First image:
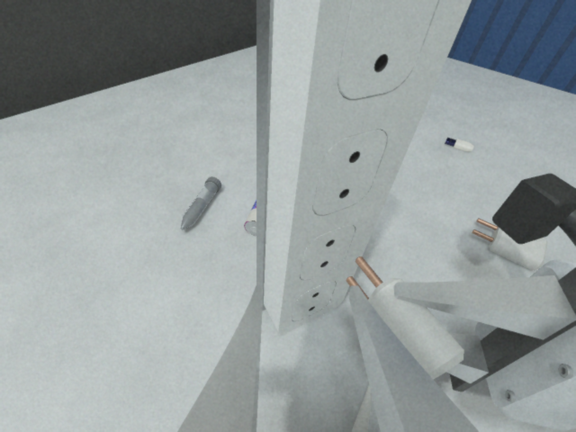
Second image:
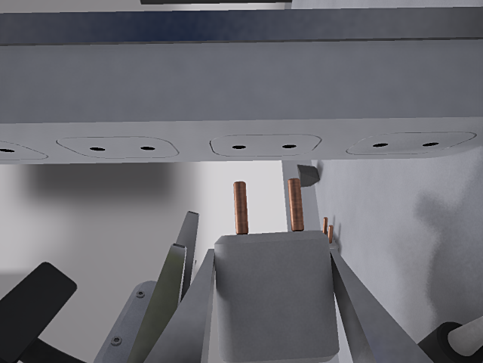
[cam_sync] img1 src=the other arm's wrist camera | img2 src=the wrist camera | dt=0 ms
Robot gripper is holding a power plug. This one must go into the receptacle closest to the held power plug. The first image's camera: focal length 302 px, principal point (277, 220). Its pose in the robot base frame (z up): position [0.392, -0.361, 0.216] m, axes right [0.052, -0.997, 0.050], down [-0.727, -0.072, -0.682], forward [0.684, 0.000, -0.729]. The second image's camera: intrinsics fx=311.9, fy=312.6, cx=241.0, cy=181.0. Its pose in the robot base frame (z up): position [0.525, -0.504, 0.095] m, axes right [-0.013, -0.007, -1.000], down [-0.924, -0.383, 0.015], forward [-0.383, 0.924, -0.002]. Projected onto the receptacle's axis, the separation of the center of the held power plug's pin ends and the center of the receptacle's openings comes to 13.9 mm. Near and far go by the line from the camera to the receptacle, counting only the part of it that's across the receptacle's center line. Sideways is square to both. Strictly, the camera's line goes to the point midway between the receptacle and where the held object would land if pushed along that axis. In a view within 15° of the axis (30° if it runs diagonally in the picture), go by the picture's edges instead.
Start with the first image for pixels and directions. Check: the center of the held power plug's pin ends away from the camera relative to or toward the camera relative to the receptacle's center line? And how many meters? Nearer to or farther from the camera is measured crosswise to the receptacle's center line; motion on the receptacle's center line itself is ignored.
away, 0.004 m

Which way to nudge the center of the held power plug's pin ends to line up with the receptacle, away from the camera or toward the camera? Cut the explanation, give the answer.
toward

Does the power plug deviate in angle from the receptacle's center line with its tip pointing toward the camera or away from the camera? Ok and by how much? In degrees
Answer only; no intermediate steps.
toward, 2 deg

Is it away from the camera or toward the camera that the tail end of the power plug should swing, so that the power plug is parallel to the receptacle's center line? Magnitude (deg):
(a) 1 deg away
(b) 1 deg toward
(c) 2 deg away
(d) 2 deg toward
d

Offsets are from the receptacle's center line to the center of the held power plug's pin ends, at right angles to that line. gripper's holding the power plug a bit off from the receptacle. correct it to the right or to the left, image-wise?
to the left

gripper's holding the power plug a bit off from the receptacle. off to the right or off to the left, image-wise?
to the right

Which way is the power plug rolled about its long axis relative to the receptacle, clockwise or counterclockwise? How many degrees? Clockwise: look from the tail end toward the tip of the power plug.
0 deg

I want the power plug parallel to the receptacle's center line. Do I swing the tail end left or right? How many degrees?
right, 1 deg

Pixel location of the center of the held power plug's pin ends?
(353, 268)

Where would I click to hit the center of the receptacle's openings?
(327, 254)

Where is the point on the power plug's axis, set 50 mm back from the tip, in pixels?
(423, 358)

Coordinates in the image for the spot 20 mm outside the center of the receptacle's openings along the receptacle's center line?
(349, 283)

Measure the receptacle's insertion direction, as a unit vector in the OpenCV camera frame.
[-0.46, -0.66, 0.59]

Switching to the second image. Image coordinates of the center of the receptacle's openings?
(264, 146)

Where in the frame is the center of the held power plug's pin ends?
(266, 180)

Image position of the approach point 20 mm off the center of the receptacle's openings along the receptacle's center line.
(265, 199)

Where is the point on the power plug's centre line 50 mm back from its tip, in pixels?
(277, 332)

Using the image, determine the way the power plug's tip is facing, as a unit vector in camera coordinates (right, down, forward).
[-0.06, -0.99, 0.15]

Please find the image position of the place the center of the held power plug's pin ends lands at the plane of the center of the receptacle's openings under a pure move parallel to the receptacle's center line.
(265, 141)

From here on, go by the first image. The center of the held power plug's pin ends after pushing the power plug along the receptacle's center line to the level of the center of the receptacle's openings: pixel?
(337, 249)

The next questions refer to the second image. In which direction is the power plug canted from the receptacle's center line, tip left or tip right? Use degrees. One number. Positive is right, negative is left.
-2

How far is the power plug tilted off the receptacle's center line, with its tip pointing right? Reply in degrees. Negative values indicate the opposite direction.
-2
